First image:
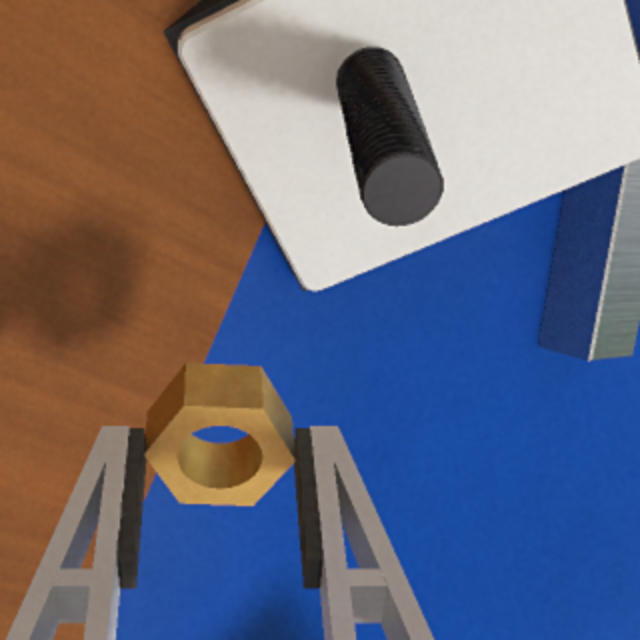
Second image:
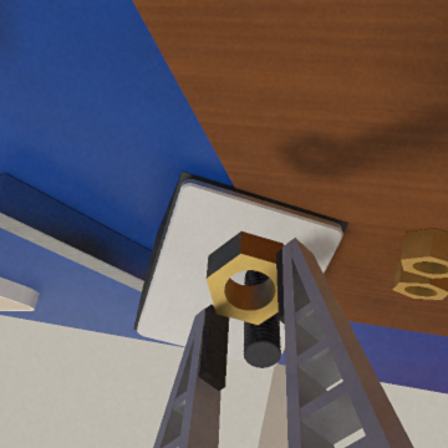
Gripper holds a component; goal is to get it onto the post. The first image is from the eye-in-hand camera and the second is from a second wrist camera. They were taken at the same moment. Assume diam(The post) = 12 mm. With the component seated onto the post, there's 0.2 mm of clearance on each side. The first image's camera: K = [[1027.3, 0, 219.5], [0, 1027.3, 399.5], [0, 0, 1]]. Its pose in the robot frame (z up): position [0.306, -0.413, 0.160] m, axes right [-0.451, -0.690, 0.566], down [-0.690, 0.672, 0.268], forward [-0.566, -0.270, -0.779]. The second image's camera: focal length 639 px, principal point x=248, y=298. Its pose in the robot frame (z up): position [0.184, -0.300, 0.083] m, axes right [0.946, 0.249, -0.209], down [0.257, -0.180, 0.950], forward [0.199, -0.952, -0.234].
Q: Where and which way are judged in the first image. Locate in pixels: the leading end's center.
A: x=219, y=413
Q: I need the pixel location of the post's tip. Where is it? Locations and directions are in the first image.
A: x=402, y=191
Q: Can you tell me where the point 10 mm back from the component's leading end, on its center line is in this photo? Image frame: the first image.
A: x=219, y=457
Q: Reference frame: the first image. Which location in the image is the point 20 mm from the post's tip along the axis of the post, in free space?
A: x=424, y=267
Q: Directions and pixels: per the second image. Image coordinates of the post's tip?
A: x=262, y=355
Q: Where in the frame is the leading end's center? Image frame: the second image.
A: x=249, y=266
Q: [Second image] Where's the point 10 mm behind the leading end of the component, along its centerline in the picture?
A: x=249, y=290
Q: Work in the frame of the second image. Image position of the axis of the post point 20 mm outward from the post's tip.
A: x=263, y=404
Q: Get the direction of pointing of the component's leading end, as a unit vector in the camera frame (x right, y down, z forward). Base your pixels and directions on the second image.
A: [0.00, -0.62, 0.78]
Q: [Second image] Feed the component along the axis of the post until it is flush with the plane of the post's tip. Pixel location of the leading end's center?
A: x=250, y=243
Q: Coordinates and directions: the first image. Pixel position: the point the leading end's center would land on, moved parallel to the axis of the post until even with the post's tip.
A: x=219, y=371
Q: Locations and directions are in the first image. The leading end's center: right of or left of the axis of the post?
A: left
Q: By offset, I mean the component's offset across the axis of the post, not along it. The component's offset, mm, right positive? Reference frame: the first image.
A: -30.3 mm
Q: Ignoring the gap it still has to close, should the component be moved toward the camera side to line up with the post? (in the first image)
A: Yes
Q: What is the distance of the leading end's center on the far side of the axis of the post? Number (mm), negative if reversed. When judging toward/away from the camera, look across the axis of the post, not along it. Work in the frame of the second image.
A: -41.1
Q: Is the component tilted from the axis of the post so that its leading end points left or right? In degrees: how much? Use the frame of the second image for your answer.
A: 0.0 degrees
